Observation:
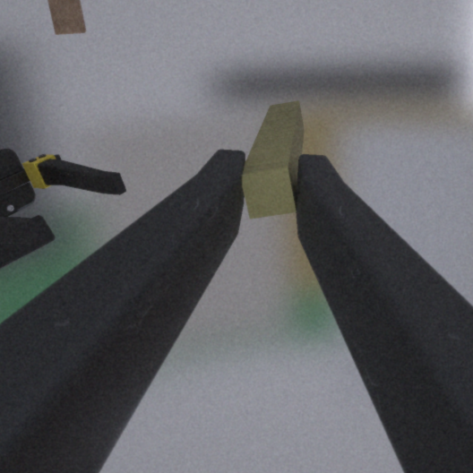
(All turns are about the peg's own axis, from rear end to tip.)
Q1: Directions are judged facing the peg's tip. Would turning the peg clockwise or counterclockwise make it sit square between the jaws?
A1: Counterclockwise

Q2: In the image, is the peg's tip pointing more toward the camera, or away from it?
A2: Away

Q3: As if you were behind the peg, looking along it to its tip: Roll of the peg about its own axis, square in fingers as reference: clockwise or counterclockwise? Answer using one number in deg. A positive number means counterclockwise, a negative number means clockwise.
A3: 14
